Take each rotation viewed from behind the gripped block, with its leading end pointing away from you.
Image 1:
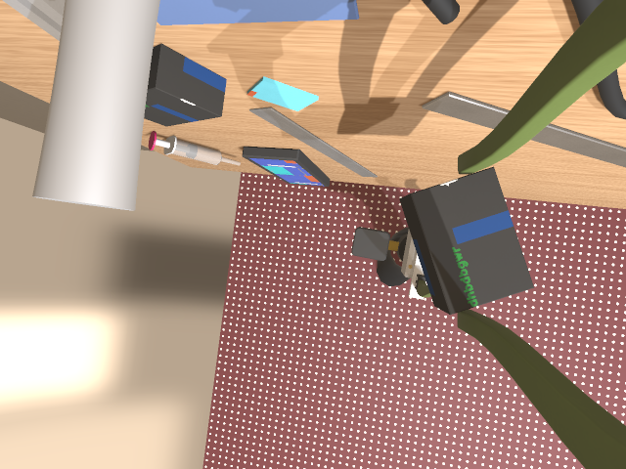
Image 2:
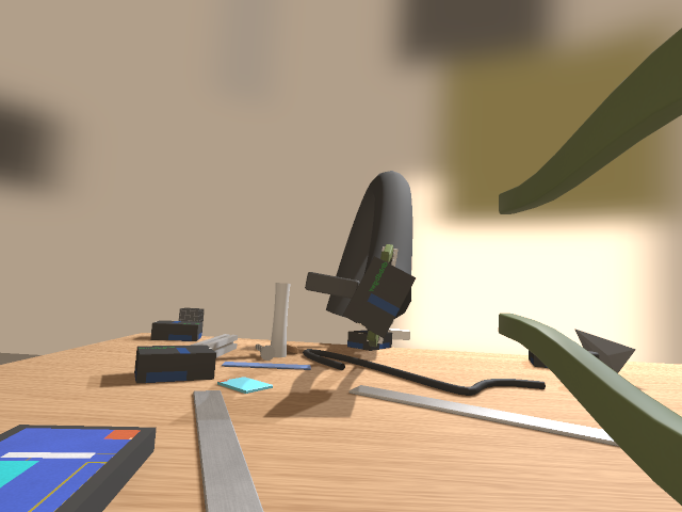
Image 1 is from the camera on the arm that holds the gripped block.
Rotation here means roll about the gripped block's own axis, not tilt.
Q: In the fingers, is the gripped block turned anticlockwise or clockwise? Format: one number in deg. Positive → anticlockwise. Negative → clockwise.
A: 18
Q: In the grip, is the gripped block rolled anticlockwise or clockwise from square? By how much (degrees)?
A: 18° anticlockwise
